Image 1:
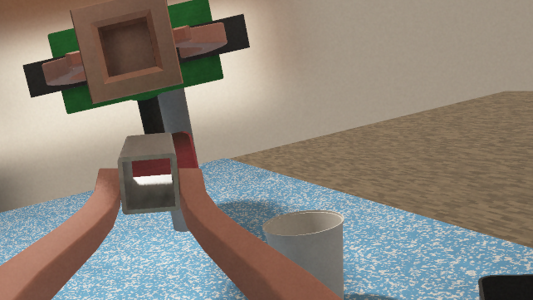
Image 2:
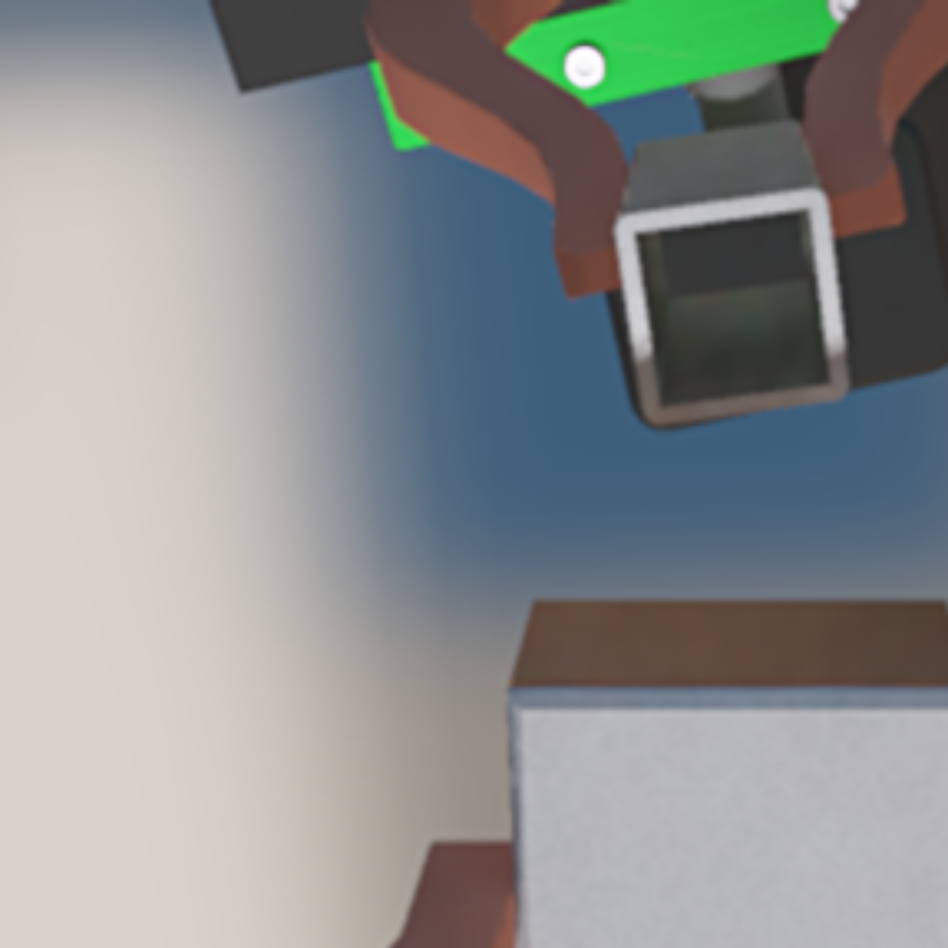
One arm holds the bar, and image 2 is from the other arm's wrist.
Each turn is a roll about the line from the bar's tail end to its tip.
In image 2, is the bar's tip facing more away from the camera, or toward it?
Toward
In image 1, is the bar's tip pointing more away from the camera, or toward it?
Away
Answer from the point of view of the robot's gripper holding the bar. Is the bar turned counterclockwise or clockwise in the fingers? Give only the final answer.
Counterclockwise
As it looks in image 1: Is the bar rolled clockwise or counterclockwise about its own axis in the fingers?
Counterclockwise
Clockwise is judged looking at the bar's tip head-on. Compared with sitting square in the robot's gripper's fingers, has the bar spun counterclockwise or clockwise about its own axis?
Clockwise
